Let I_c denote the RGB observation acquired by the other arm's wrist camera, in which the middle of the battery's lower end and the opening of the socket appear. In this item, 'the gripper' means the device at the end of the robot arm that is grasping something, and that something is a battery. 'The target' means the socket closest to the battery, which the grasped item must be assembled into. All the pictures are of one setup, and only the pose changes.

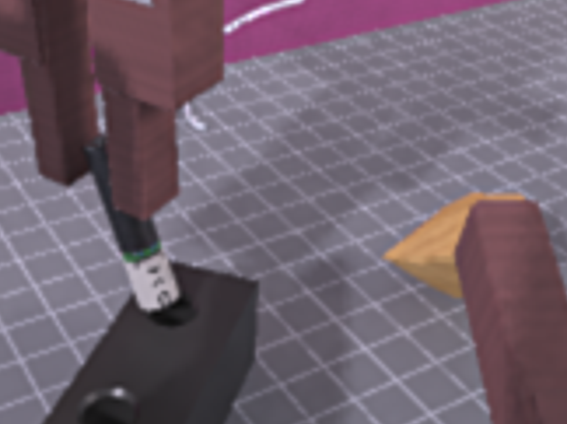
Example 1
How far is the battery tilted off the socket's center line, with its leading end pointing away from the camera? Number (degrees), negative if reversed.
-15.3

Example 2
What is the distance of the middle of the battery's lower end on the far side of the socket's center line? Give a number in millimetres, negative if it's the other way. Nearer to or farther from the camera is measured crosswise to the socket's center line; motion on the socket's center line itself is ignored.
-1

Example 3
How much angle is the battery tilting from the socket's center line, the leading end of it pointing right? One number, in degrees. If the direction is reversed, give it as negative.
15.3
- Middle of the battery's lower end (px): [159, 300]
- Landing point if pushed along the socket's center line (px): [159, 310]

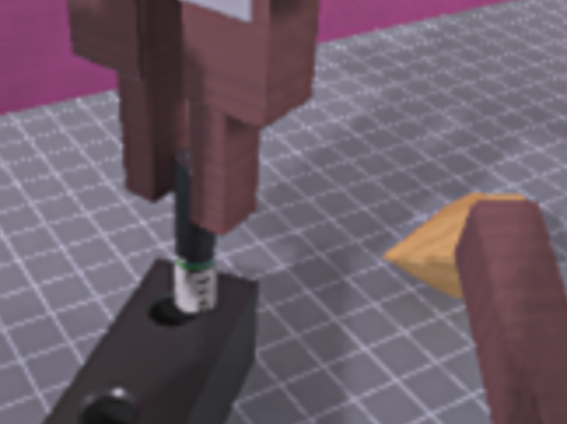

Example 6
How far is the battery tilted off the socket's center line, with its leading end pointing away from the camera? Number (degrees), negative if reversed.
0.3

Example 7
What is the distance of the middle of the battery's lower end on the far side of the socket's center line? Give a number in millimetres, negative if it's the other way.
3

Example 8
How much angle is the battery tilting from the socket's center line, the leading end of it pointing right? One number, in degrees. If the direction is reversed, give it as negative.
-0.5
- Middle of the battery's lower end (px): [195, 300]
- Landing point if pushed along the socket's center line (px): [195, 301]

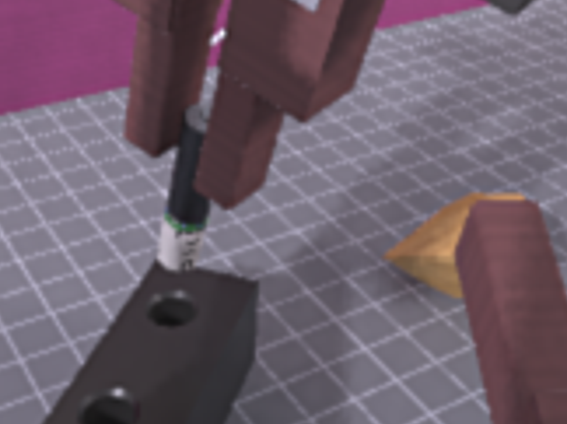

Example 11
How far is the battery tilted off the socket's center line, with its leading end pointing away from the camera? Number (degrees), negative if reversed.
10.5

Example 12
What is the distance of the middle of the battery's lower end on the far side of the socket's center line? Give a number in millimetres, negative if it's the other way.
1

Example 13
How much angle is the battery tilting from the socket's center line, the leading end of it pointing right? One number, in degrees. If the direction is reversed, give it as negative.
-9.3
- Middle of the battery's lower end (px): [177, 256]
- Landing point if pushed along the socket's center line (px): [179, 306]

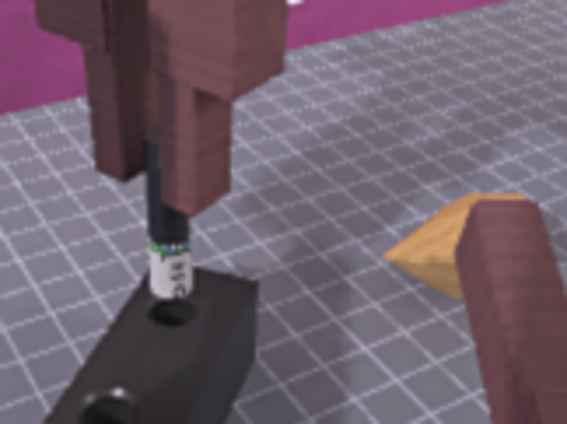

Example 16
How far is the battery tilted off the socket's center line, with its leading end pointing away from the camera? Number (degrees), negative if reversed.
0.0

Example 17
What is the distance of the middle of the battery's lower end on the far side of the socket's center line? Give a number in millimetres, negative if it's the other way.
0

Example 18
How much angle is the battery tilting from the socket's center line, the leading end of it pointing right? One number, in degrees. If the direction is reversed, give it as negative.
0.0
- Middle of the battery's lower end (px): [171, 286]
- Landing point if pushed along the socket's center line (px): [172, 308]
